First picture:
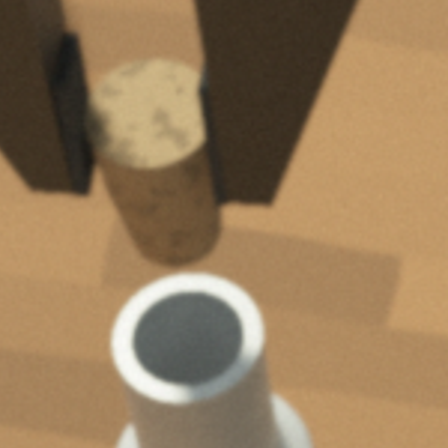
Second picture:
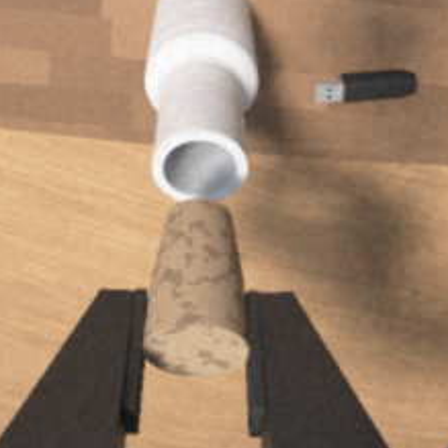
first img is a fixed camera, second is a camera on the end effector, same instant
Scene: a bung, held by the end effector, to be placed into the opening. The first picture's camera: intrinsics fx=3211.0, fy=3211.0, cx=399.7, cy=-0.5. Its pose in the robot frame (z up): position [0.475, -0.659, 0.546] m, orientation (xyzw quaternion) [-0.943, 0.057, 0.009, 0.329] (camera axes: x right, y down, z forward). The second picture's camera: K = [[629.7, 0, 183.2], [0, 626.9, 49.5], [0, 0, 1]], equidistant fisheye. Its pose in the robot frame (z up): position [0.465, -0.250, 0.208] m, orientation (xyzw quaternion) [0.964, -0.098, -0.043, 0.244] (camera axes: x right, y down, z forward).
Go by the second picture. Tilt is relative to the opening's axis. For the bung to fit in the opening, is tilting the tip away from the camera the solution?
Yes
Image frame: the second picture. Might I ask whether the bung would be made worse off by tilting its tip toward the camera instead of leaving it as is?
Yes
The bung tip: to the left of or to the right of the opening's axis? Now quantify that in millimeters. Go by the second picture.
0.2 mm right
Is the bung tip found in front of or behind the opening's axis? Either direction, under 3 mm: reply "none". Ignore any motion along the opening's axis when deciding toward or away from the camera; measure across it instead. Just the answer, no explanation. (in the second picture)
In front
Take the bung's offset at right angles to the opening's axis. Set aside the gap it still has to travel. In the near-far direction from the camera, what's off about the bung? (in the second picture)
It's too near the camera.
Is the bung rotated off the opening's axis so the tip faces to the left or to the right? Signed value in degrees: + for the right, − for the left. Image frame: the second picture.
0
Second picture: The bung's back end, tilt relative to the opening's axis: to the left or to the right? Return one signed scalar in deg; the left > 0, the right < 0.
0
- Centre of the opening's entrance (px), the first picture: [187, 337]
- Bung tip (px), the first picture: [177, 229]
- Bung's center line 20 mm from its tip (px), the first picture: [162, 165]
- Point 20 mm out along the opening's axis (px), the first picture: [174, 273]
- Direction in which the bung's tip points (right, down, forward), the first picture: [0.07, 0.58, 0.81]
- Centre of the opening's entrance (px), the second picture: [199, 169]
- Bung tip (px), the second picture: [199, 220]
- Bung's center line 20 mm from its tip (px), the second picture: [197, 289]
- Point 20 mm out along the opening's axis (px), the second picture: [198, 221]
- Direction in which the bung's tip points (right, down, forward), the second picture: [0.04, -0.53, 0.85]
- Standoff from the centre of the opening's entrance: 25.4 mm
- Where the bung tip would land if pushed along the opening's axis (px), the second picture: [200, 153]
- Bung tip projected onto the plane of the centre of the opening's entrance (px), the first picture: [193, 311]
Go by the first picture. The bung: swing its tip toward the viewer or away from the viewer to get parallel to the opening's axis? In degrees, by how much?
3 degrees toward
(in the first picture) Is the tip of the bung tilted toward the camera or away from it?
away
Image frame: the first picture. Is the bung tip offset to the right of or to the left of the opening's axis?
Right
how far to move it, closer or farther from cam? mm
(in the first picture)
closer, 5.1 mm
